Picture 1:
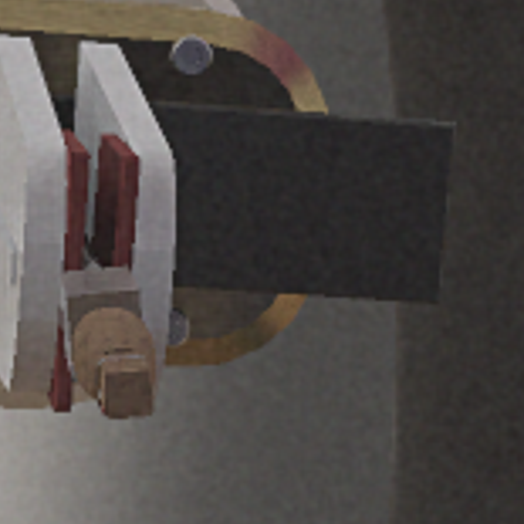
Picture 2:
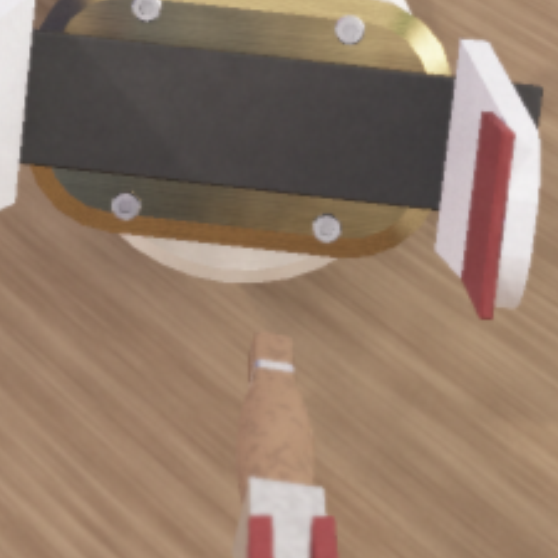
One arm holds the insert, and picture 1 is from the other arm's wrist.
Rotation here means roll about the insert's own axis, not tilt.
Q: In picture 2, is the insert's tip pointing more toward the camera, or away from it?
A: Away
